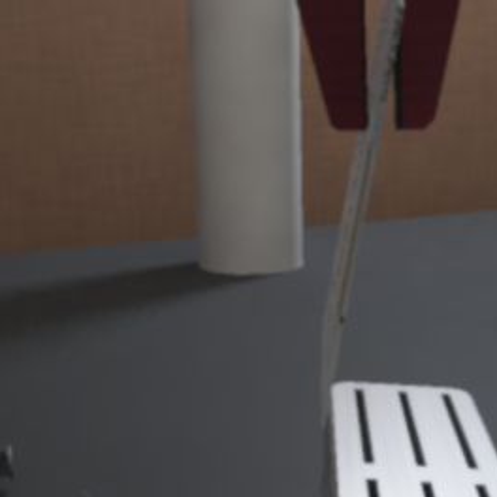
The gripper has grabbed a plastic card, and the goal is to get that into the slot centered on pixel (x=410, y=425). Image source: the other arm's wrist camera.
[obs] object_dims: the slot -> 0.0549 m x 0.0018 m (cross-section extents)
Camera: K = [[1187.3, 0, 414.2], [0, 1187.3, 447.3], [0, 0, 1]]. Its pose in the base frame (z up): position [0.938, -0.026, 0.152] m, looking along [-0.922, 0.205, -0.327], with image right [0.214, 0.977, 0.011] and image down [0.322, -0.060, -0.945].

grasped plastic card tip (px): (323, 371)
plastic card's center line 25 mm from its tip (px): (342, 270)
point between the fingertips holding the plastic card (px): (382, 128)
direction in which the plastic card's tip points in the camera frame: [-0.20, 0.86, 0.47]
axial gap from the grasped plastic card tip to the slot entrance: 9.5 mm
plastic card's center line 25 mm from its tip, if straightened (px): (330, 264)
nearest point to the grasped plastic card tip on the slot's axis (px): (414, 385)
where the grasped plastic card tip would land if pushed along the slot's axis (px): (320, 411)

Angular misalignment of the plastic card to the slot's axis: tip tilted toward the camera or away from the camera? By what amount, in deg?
away, 10°

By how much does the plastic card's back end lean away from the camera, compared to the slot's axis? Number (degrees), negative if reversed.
-10

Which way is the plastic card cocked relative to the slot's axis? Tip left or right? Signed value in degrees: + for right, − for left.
-7

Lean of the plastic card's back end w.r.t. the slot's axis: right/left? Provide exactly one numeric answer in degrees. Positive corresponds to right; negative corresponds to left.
+7

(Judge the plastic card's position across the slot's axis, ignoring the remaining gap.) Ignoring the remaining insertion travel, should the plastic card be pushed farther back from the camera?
No.

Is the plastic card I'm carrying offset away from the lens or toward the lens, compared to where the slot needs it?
It's offset away from the lens.

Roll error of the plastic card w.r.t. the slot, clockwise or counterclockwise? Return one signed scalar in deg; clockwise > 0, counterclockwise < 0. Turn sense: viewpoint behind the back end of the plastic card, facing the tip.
0

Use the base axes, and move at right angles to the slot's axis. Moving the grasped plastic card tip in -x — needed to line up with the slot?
no

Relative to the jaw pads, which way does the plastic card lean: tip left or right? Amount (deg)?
left, 11°

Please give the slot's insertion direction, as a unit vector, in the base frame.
[-0.01, -0.08, -1.00]

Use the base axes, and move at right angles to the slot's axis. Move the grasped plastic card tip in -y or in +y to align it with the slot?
+y

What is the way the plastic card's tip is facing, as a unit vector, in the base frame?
[-0.19, -0.15, -0.97]

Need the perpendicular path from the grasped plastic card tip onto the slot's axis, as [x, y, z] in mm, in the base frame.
[9.5, 19.5, -1.6]
